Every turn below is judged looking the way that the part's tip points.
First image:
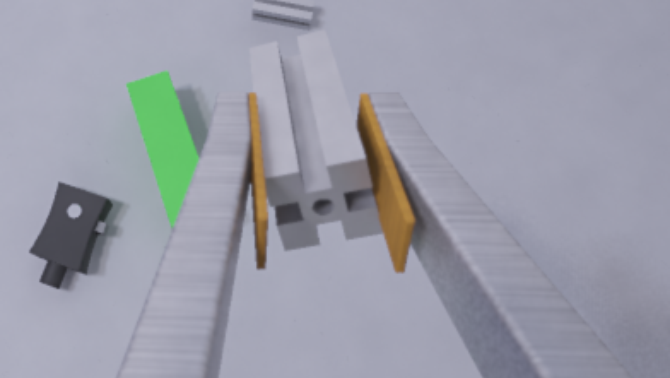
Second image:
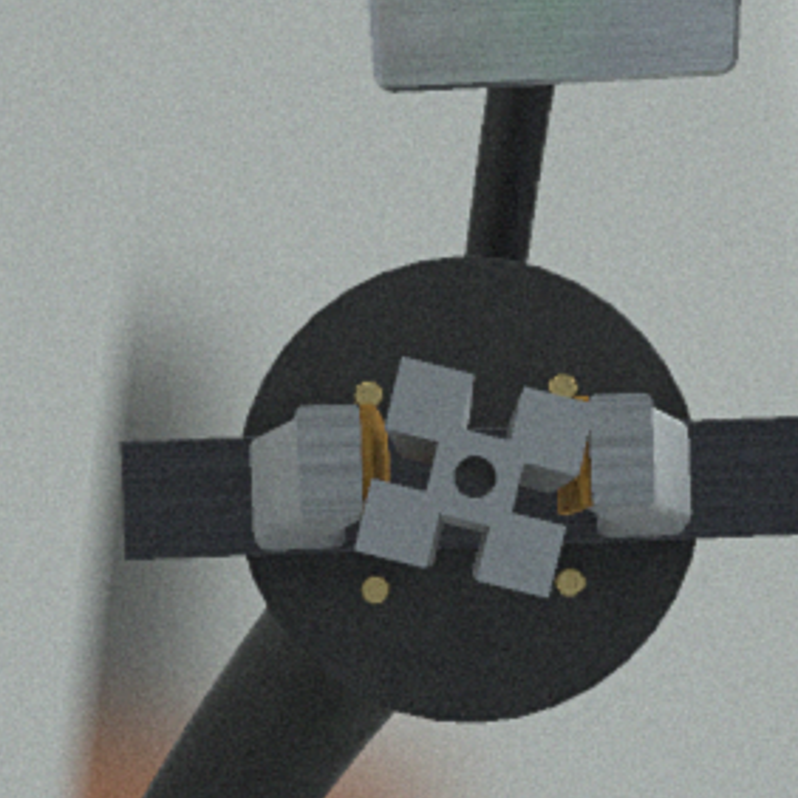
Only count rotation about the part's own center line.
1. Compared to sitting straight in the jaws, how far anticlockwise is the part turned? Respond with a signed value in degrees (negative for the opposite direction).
+16
